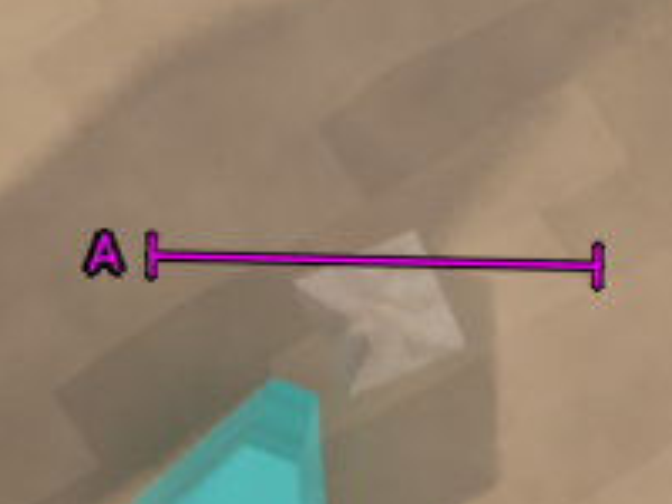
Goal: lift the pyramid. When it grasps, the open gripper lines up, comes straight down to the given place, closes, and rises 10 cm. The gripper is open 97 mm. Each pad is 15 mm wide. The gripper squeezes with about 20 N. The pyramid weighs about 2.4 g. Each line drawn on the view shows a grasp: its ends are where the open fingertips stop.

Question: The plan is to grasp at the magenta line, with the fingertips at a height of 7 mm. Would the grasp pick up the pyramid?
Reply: No
